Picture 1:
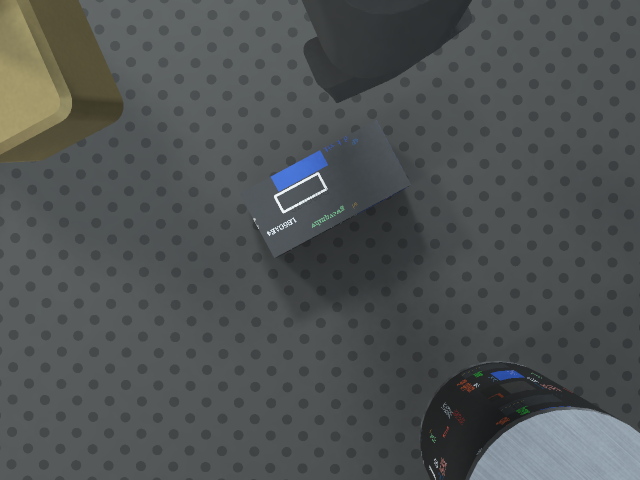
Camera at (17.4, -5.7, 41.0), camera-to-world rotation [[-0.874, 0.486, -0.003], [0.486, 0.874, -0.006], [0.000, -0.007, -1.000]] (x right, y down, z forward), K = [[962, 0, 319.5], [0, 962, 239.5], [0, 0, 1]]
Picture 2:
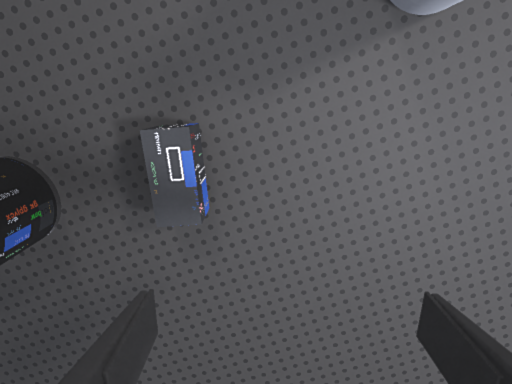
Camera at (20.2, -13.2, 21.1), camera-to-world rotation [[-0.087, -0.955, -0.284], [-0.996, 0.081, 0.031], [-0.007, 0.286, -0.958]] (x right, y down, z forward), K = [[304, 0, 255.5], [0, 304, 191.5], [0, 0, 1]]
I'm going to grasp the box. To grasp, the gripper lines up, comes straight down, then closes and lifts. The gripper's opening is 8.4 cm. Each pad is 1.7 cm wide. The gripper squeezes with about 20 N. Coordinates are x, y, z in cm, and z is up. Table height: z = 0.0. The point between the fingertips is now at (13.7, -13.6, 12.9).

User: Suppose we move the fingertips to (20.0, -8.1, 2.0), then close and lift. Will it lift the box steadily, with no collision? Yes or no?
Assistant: No

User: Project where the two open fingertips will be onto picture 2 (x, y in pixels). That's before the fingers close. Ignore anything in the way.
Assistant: (104, 110) and (243, 111)

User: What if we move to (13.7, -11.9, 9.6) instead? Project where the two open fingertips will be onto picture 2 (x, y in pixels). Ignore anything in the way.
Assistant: (142, 262) and (340, 264)

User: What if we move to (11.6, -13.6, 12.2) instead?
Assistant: (172, 346) and (406, 349)

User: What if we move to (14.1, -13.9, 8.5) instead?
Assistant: (191, 238) and (378, 239)

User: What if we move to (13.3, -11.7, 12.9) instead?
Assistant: (100, 324) and (359, 327)
